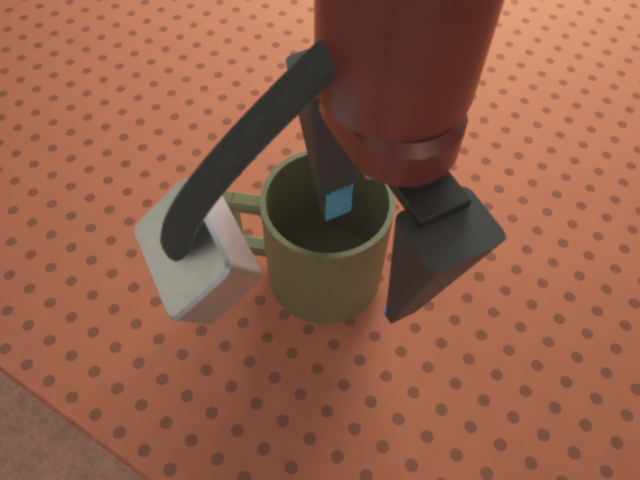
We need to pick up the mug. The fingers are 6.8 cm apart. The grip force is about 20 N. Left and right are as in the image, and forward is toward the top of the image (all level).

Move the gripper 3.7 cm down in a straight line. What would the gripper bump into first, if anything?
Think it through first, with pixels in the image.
Path of the gripper's tip: [366, 259] to [361, 289]
Height above the table: 8.6 cm to 4.9 cm
Nothing is in the way.
Answer: Nothing
